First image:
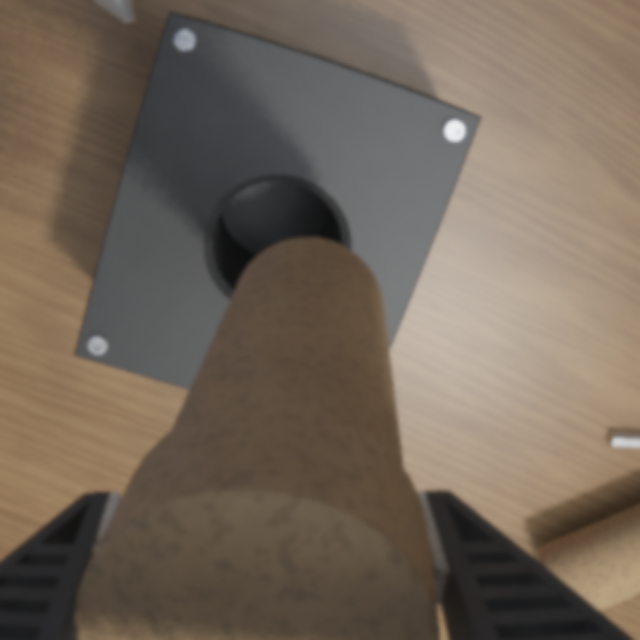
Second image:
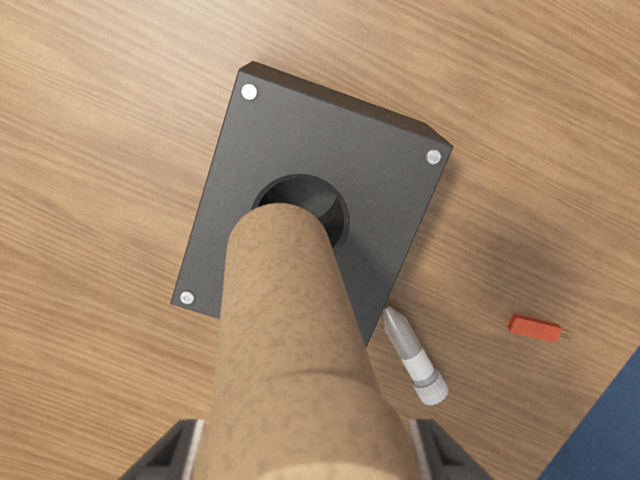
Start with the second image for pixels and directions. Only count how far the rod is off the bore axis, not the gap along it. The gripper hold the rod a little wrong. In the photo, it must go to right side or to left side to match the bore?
Right side
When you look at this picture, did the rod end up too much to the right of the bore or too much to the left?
left
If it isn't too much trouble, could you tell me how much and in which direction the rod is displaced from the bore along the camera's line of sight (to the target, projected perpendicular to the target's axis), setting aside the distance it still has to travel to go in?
2.9 mm toward the camera
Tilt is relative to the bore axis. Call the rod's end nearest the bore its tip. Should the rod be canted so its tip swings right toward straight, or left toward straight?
Right
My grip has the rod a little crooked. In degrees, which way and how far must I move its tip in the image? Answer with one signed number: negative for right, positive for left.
-6°
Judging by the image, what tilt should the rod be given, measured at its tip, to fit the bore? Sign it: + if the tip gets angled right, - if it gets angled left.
6°
